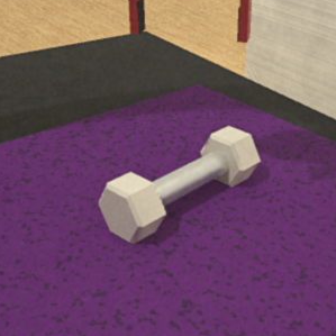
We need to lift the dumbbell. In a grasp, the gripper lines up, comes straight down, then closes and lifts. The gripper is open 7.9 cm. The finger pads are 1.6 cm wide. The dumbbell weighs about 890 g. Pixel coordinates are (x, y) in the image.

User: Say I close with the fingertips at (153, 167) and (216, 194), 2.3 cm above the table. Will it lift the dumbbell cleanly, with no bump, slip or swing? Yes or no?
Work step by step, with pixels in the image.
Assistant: Way in: clear.
The fingers overlap it by 1.4 cm from their tips.
Width at the pads: 2.4 cm
Once gripped, the pads press on it head-on.
Weight: about 890 g
Center of mass: (184, 180), 0.1 cm horizontally from the middle of where it's gripped
The pads can hold that.
Answer: Yes
